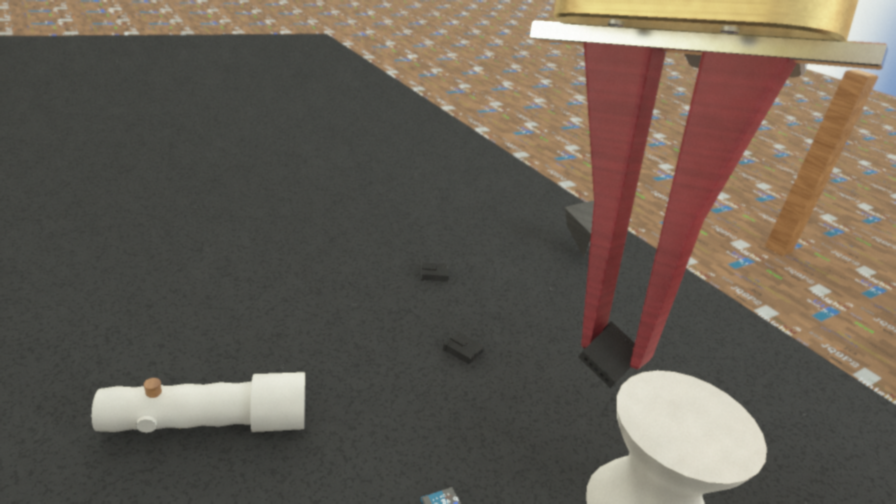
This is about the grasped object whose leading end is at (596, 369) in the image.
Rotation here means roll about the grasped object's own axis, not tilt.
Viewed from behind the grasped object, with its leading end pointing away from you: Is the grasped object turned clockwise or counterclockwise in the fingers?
counterclockwise
